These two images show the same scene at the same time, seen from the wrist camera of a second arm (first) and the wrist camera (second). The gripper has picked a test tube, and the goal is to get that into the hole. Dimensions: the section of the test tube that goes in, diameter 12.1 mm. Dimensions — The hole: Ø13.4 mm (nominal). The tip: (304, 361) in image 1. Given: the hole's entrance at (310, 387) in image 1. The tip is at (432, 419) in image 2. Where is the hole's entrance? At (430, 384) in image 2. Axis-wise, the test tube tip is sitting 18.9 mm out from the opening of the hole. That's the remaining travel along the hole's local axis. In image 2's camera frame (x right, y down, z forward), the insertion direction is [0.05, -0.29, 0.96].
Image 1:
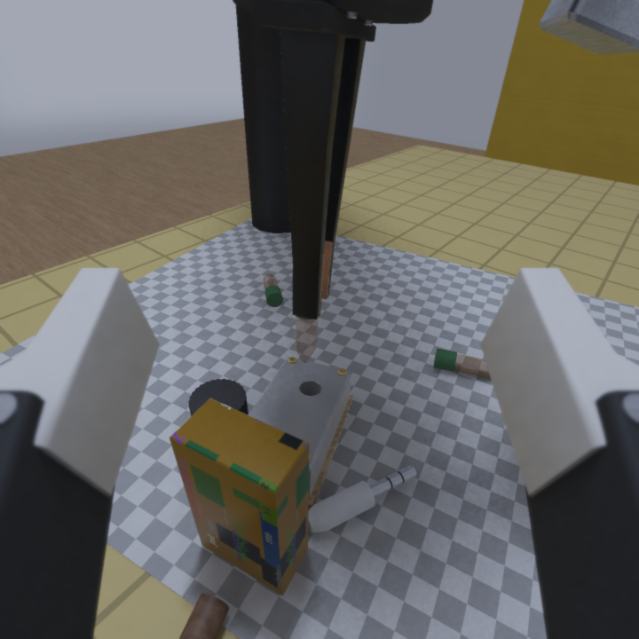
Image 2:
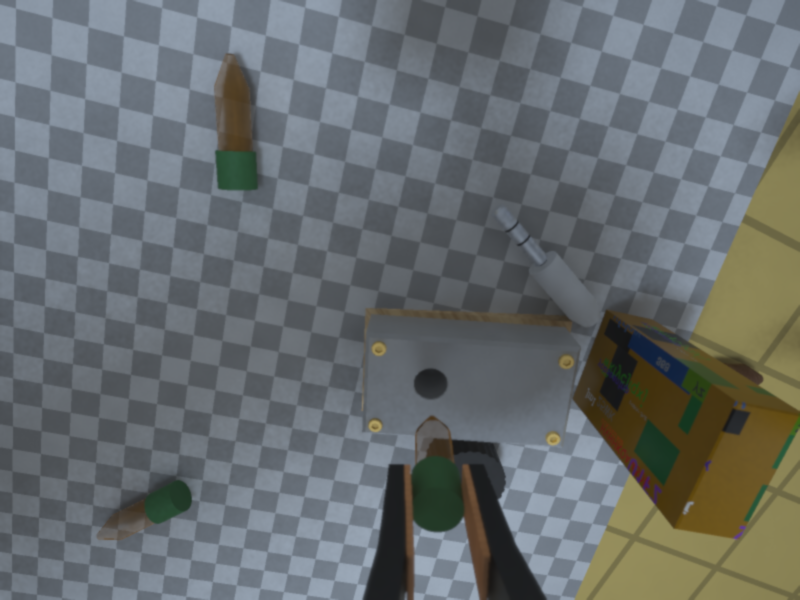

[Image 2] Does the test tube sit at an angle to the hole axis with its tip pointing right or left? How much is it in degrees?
0 deg
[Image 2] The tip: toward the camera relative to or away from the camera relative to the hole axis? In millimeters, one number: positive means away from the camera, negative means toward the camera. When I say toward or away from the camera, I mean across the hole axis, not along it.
+4.1
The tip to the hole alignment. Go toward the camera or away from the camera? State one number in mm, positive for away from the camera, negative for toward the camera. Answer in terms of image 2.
-4.1
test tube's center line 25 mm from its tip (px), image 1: (306, 324)
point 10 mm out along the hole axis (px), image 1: (311, 374)
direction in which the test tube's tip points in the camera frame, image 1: [-0.06, 0.85, 0.53]
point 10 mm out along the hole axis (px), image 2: (431, 396)
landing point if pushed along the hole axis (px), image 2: (430, 393)
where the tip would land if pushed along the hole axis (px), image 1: (303, 386)
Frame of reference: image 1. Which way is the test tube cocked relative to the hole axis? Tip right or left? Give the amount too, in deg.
0 deg
